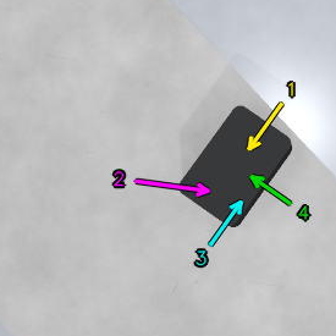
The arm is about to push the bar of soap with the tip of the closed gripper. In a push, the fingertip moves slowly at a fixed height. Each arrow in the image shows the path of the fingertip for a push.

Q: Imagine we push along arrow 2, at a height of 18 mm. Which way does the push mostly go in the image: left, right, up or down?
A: right

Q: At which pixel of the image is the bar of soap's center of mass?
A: (236, 167)

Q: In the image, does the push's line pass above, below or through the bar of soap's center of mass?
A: Below it

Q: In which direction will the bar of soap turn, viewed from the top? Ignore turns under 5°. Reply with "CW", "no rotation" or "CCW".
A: CCW
